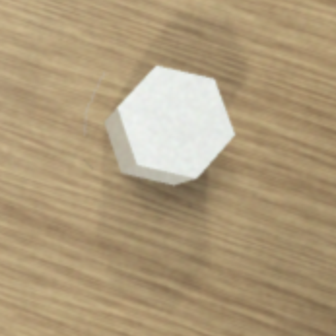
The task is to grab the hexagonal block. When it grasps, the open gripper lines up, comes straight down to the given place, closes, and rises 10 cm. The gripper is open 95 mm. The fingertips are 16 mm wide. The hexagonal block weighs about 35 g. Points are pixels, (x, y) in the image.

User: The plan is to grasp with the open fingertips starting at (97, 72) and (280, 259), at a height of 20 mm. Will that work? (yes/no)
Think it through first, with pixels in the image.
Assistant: Way in: clear.
The fingers overlap it by 14 mm from their tips.
Width at the pads: 36 mm
Once gripped, the pads press on it head-on.
Weight: about 35 g
Center of mass: (165, 128), 5 mm horizontally from the middle of where it's gripped
The pads can hold that.
Answer: yes
